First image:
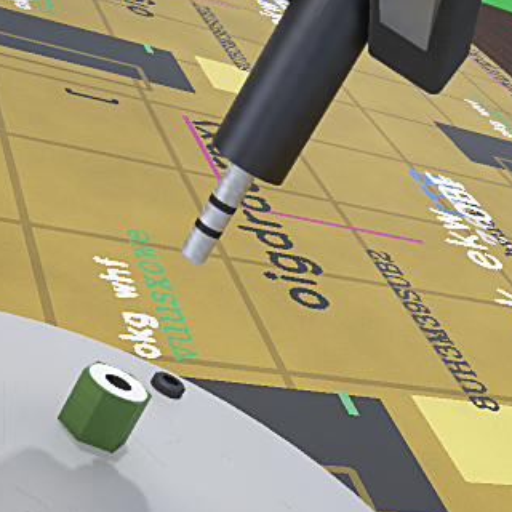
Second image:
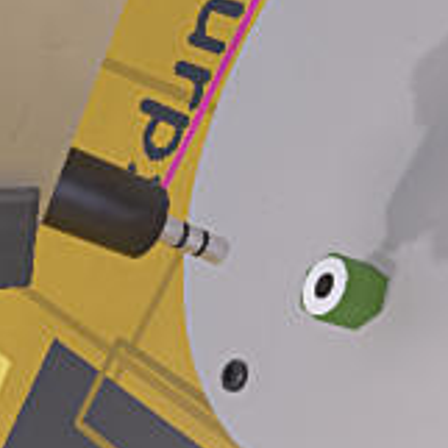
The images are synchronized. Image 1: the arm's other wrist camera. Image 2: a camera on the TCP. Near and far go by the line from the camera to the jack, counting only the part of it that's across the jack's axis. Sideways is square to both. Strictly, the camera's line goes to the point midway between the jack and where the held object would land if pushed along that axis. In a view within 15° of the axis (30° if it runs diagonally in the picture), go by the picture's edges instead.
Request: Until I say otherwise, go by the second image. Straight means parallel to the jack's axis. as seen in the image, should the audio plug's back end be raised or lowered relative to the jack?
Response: it should be lowered.
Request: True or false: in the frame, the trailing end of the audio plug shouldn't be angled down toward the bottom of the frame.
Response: False
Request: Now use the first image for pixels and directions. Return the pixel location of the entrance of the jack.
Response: (118, 382)
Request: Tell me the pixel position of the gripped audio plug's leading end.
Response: (190, 258)
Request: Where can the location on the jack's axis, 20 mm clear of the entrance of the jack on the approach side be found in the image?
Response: (191, 251)
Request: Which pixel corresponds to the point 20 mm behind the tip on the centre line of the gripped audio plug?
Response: (273, 117)
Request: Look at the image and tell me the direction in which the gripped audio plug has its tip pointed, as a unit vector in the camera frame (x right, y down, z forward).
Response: [-0.53, 0.75, 0.39]
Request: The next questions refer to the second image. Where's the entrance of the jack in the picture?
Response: (324, 286)
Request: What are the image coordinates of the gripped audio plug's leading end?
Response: (222, 252)
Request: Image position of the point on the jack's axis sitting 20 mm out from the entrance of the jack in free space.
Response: (218, 255)
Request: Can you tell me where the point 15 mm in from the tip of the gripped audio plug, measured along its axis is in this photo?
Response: (138, 218)
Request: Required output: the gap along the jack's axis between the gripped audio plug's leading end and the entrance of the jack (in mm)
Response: 19.3
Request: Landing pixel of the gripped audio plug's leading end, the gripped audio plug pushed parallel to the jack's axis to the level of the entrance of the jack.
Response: (325, 282)
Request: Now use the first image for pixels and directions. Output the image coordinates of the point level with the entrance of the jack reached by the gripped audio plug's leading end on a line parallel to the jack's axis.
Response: (120, 384)
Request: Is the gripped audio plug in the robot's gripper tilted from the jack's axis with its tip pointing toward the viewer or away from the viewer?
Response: Away
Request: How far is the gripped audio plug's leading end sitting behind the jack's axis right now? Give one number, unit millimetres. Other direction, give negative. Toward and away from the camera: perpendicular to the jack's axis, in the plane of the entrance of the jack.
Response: -0.4
